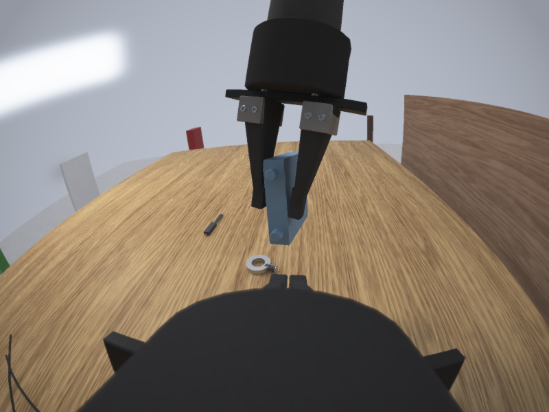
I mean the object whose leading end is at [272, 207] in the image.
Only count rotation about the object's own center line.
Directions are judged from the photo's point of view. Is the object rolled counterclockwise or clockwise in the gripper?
counterclockwise

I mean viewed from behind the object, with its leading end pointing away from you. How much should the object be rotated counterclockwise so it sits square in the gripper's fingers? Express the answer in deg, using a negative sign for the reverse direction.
12

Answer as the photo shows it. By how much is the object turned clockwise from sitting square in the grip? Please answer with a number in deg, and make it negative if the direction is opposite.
-12
